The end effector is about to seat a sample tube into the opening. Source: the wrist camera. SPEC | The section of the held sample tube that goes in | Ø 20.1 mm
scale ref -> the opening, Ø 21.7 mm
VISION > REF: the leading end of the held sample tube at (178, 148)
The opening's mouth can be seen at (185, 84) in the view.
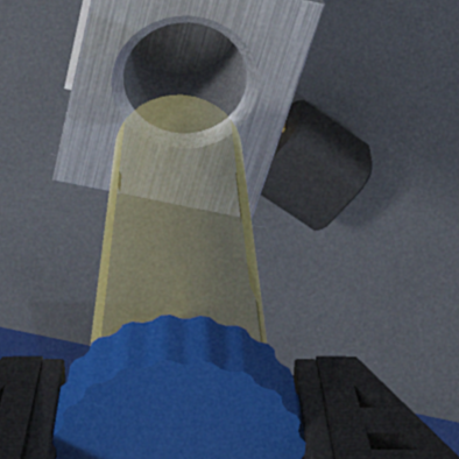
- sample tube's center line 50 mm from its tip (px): (178, 375)
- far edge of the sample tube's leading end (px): (179, 196)
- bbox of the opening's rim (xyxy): [123, 27, 247, 138]
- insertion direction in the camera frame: [-0.01, -0.45, 0.89]
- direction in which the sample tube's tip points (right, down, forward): [0.00, -0.44, 0.90]
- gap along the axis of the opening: 16.0 mm
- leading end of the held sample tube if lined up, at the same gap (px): (187, 129)
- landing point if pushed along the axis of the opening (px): (177, 102)
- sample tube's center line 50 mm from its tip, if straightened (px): (183, 379)
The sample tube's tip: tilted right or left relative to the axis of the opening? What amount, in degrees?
right, 1°
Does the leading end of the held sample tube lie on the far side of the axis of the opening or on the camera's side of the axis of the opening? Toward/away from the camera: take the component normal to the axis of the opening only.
far side
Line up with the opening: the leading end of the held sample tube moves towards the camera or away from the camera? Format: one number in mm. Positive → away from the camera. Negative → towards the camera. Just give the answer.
-3.4
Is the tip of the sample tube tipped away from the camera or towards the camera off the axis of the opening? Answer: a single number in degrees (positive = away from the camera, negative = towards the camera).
1
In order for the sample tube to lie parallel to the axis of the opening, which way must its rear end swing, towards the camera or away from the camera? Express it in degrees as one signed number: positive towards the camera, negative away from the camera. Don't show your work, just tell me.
-1
